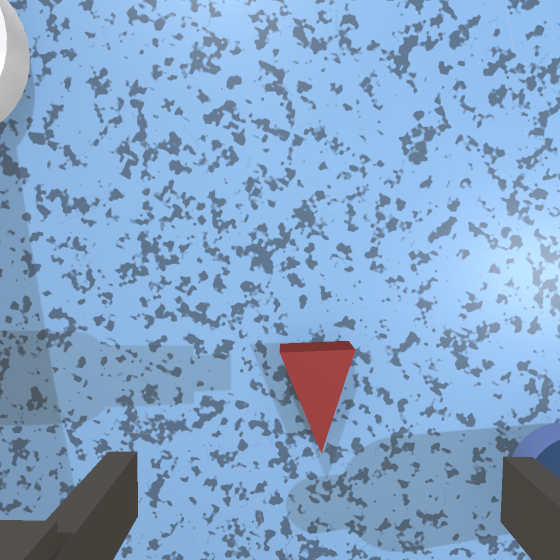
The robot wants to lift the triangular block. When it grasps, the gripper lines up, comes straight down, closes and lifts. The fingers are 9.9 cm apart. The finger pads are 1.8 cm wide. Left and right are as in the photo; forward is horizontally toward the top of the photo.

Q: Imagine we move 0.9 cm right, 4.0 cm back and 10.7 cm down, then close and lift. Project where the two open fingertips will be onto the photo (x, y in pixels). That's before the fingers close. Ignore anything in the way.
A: [229, 437] and [403, 439]

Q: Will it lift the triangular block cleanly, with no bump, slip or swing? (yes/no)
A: yes

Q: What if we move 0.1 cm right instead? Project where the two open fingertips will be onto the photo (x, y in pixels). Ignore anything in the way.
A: [144, 482] and [505, 487]

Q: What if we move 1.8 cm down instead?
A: [161, 447] and [466, 451]

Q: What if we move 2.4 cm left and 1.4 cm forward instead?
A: [49, 430] and [411, 435]

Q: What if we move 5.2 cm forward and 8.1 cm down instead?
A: [201, 278] and [406, 280]
